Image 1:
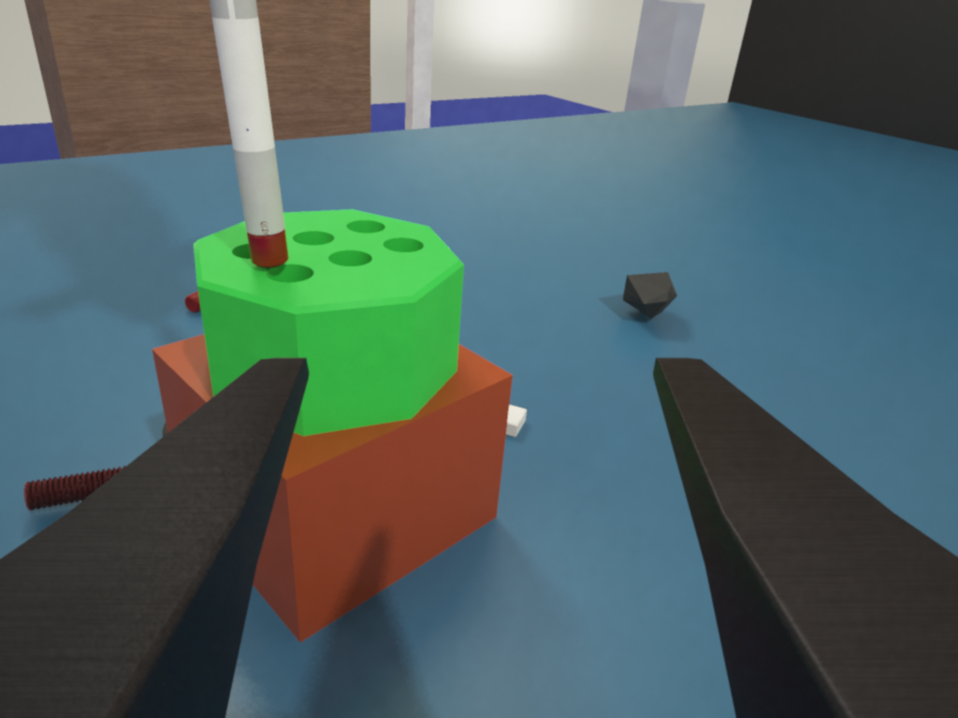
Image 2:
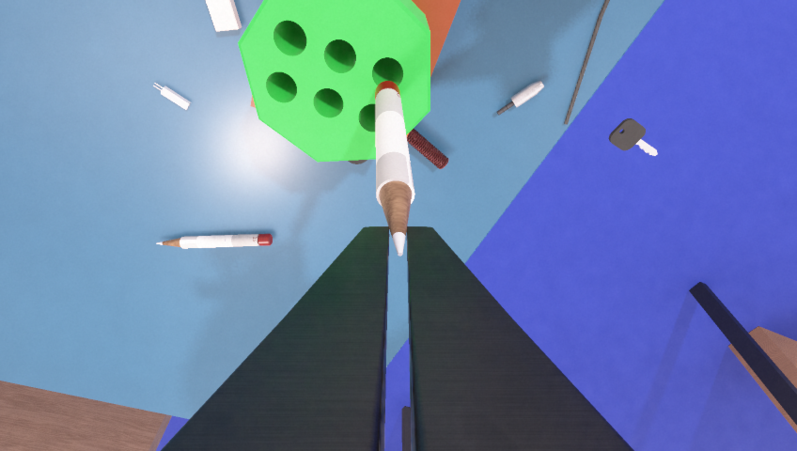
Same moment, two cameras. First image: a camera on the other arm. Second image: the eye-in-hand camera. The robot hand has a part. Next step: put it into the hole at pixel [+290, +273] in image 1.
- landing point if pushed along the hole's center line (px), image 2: [387, 91]
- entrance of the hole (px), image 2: [387, 73]
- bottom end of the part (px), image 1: [270, 261]
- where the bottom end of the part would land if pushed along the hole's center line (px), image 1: [270, 267]
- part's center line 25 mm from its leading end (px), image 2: [389, 113]
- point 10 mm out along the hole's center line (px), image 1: [288, 242]
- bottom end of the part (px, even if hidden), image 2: [387, 92]
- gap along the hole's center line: 2 mm
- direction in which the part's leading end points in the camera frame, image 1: [-0.03, 0.85, 0.53]
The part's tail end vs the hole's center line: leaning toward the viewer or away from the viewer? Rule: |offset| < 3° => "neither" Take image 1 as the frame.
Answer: neither
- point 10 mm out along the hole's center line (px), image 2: [387, 80]
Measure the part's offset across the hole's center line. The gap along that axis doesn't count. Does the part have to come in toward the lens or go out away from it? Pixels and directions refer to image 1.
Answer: in
